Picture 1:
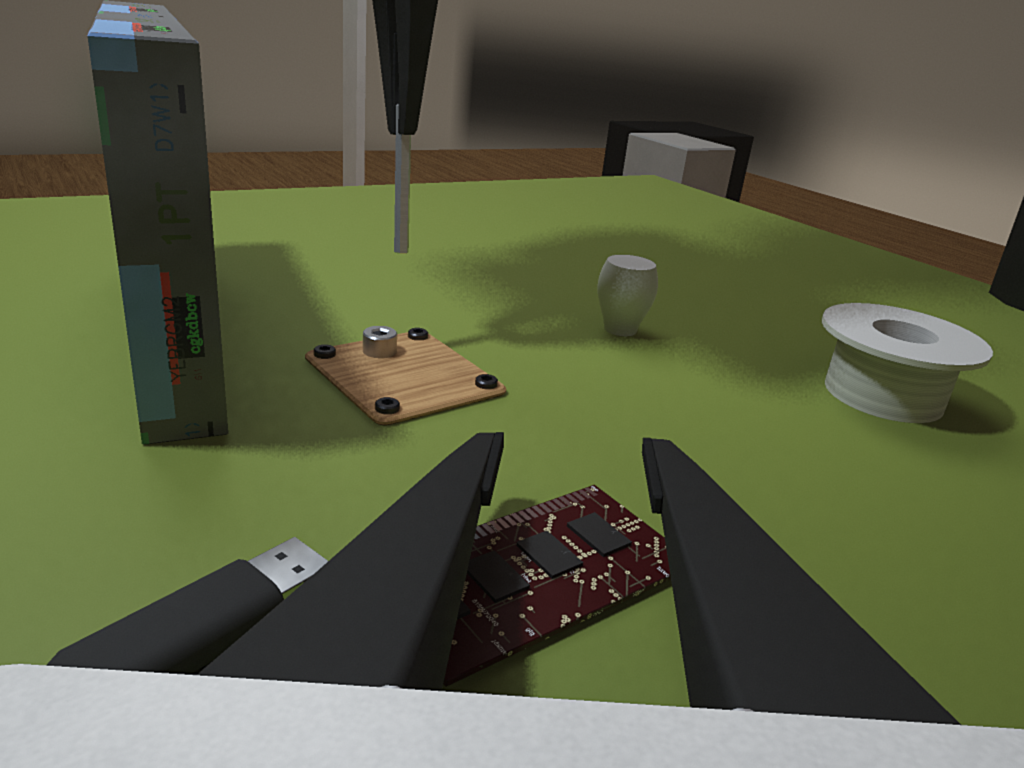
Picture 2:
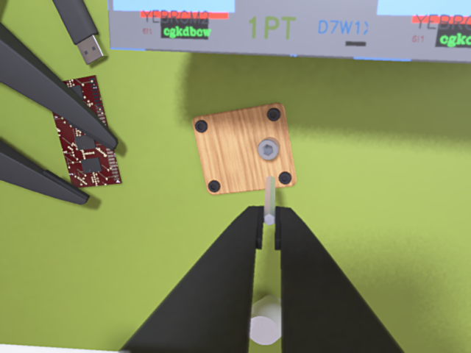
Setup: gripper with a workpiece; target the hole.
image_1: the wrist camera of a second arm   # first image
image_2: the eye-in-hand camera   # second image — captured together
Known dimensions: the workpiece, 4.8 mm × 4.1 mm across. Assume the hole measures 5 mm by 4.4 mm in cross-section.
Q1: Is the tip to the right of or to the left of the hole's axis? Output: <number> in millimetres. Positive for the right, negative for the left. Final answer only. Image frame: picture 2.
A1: 6.2
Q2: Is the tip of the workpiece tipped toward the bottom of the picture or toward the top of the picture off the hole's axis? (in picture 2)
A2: up
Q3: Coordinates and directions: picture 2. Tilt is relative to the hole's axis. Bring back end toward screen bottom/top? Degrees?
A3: Toward screen top, 2.6°
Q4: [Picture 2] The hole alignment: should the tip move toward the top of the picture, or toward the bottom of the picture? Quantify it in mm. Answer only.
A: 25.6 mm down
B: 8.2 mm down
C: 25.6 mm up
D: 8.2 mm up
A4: D
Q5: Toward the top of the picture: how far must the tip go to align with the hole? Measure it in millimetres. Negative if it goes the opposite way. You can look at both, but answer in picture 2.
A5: 8.2
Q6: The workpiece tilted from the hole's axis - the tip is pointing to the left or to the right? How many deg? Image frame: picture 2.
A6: left, 10.4 degrees
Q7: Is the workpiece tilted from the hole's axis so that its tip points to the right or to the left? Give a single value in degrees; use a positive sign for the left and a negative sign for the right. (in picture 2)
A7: 10.4
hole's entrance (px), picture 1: (380, 331)
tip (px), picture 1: (401, 252)
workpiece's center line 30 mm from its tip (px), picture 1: (403, 153)
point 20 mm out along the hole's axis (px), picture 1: (381, 271)
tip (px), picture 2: (270, 179)
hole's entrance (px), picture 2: (267, 150)
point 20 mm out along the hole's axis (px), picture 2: (259, 159)
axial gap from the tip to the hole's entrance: 23.4 mm
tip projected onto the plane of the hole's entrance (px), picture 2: (279, 166)
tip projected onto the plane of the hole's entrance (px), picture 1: (399, 322)
